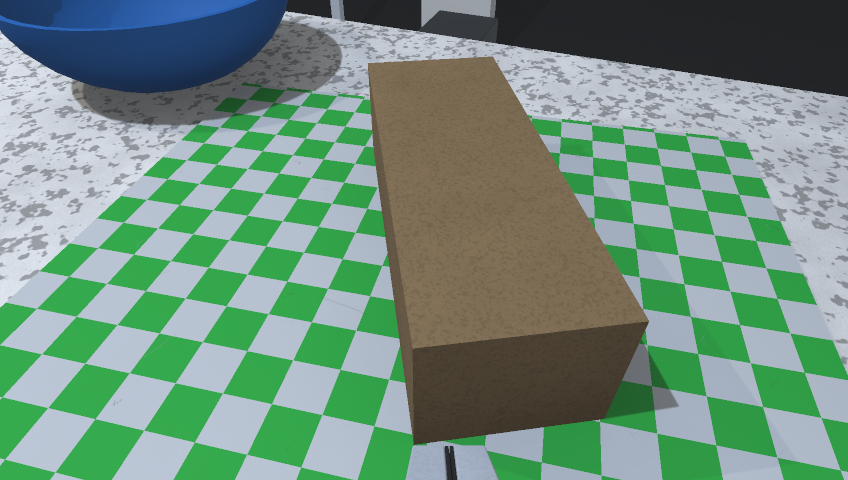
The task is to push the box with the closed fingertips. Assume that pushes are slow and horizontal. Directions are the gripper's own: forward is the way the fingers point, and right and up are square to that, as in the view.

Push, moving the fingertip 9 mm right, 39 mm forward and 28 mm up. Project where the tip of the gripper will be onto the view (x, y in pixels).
[475, 296]

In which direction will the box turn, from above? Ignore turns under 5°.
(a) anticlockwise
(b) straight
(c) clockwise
b
